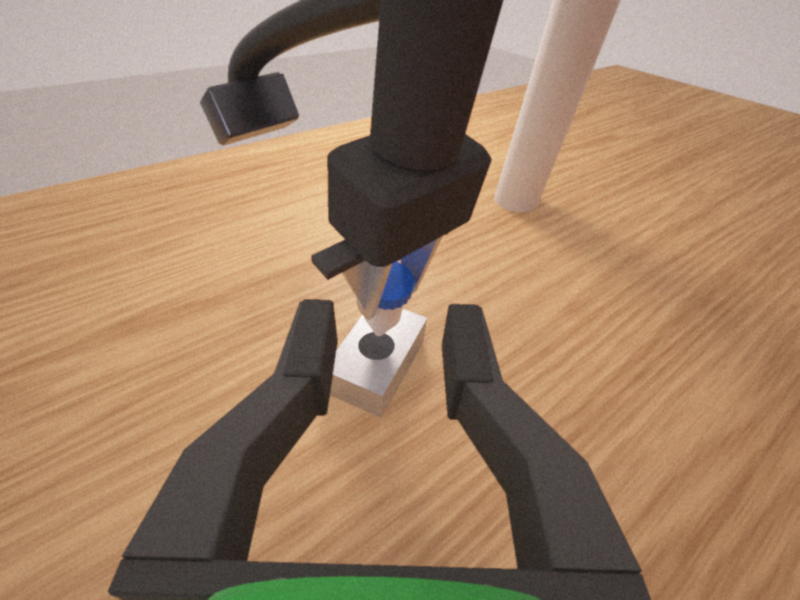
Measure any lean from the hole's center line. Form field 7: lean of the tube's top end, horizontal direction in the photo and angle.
Right, 4°
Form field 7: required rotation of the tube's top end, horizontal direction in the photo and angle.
Left, 4°
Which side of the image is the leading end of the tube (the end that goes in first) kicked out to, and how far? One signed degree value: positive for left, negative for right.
4°
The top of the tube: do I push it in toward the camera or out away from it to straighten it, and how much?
Out away from the camera, 9 degrees
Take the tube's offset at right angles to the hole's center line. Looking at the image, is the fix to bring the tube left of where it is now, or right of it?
The fix is to bring it left.
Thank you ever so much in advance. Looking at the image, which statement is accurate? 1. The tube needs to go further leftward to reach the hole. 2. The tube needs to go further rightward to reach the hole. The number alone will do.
1
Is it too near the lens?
No
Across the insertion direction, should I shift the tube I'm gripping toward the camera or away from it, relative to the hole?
I should shift it toward the camera.
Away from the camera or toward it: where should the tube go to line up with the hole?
Toward it
